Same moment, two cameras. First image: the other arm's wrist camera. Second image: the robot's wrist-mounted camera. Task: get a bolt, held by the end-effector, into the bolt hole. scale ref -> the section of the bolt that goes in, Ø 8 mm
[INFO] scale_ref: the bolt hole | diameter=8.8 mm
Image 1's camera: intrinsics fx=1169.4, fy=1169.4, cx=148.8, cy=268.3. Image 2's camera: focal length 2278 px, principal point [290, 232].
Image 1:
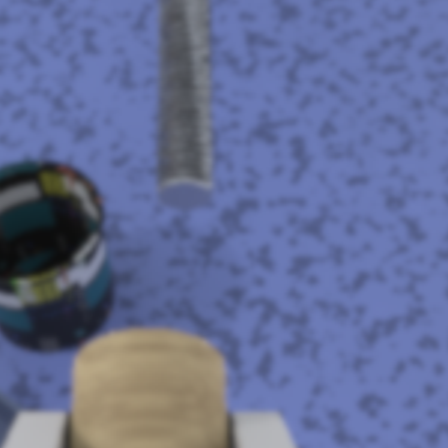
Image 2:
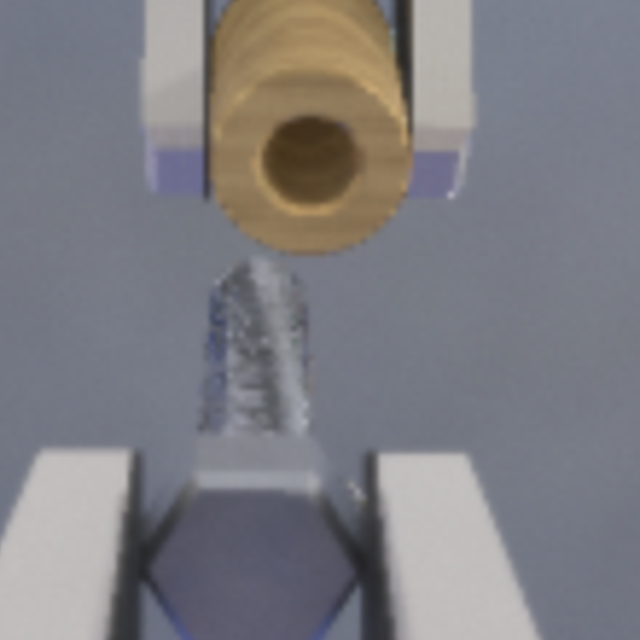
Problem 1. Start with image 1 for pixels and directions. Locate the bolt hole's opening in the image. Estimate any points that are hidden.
[149, 365]
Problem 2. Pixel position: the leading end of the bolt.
[184, 196]
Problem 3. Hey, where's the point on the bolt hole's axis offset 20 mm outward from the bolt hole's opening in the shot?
[149, 232]
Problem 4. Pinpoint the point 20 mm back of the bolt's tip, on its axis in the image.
[184, 78]
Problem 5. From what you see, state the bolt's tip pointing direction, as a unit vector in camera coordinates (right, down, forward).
[-0.02, 0.88, -0.48]
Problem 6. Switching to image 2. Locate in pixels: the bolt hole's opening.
[310, 165]
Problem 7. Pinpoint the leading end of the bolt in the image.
[258, 303]
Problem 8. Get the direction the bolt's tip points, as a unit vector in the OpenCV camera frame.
[0.00, -0.32, 0.95]
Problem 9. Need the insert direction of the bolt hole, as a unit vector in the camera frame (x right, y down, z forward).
[-0.02, -0.41, 0.91]
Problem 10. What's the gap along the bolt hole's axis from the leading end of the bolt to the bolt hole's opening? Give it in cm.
2.67 cm
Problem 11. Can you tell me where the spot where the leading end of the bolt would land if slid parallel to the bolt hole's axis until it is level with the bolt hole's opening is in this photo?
[256, 174]
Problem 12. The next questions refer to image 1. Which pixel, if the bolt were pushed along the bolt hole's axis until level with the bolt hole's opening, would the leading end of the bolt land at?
[188, 368]
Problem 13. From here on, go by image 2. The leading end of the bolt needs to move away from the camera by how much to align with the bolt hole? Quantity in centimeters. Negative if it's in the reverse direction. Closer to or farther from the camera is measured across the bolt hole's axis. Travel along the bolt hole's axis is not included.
-0.07
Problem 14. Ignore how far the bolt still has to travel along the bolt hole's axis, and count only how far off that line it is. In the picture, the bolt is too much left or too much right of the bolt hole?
Too much left
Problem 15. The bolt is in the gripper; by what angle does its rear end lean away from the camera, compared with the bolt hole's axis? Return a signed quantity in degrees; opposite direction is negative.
-6
